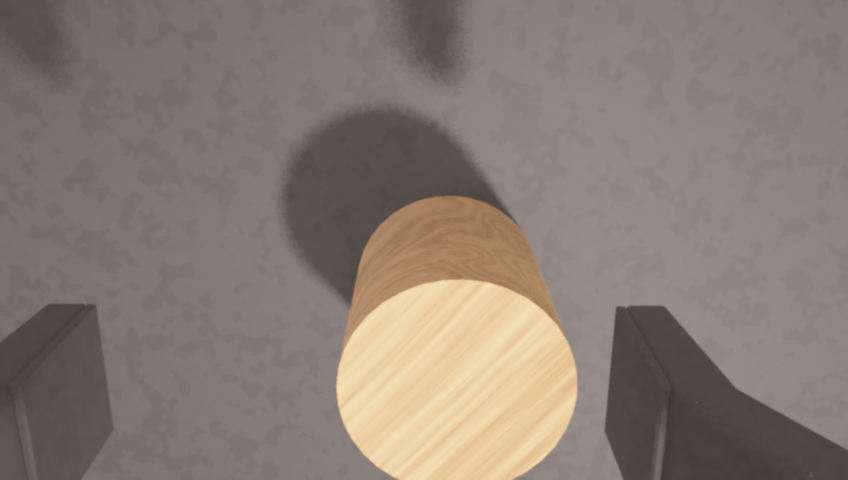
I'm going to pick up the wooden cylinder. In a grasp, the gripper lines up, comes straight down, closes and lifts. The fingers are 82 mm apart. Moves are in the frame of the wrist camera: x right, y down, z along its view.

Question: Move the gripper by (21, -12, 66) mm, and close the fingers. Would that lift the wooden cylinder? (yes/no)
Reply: yes

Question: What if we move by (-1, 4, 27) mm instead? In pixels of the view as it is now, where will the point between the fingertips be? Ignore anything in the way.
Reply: (362, 369)

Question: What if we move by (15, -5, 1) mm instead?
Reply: (450, 340)

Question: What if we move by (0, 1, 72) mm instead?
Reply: (381, 327)

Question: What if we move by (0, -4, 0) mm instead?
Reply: (356, 341)
